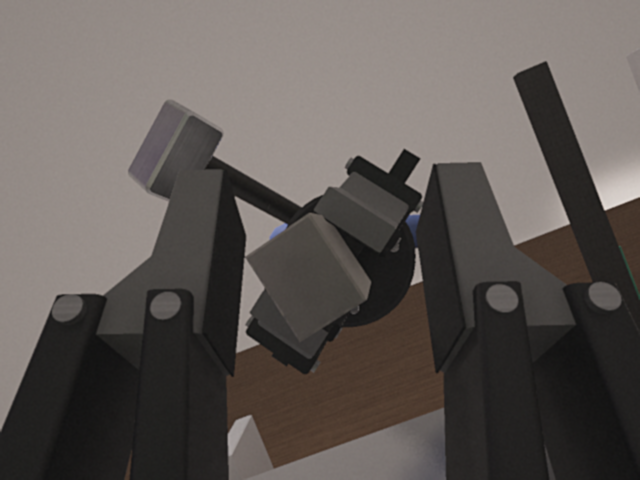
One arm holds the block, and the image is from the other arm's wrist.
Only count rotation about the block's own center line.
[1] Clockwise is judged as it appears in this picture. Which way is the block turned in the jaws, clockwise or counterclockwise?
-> clockwise

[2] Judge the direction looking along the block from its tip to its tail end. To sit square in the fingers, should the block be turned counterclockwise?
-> yes
